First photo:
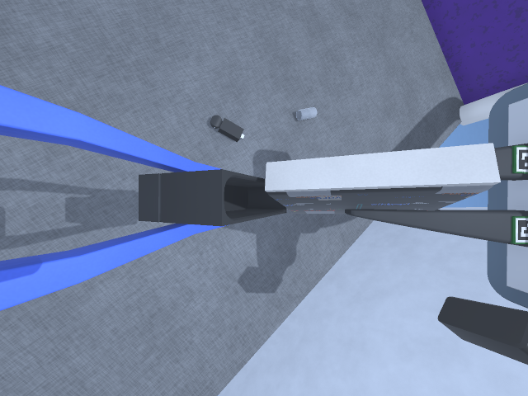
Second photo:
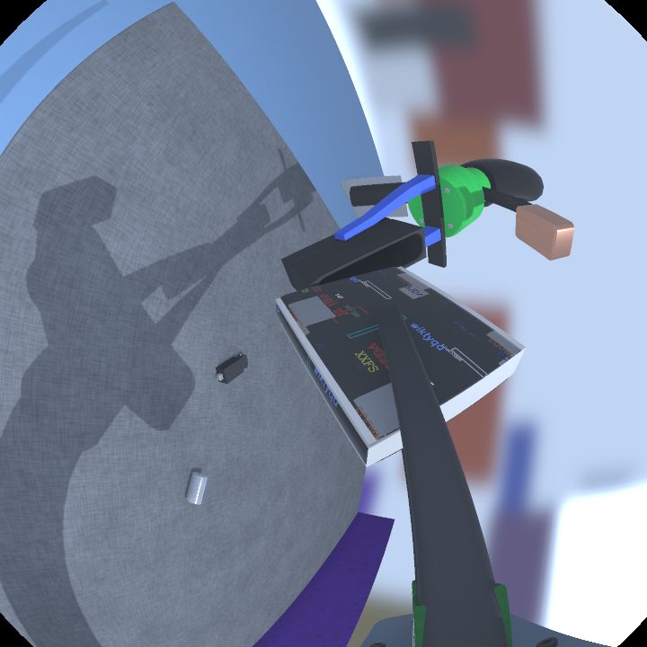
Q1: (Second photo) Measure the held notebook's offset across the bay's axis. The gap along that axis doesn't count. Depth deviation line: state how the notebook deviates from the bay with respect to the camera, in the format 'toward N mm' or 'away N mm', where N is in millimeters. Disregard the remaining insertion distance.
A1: toward 14.4 mm
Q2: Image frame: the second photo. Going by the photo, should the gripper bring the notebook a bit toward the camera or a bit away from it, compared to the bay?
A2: A bit away from the camera, 14.4 mm.
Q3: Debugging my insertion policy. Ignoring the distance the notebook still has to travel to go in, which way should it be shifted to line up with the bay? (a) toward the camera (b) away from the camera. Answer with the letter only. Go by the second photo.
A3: b
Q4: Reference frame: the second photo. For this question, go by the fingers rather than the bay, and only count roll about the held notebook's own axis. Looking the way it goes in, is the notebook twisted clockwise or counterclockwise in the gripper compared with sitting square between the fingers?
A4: It's twisted clockwise in the gripper.
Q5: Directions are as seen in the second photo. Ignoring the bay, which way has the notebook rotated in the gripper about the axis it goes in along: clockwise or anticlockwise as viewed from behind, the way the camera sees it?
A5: clockwise
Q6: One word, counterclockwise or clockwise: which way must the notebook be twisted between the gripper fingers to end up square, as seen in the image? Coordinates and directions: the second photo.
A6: counterclockwise
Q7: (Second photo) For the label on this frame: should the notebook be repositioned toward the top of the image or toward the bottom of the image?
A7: Top
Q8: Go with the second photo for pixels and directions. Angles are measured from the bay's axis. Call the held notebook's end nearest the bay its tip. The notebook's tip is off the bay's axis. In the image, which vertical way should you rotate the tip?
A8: Down
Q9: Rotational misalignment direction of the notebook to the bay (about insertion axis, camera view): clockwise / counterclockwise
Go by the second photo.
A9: clockwise
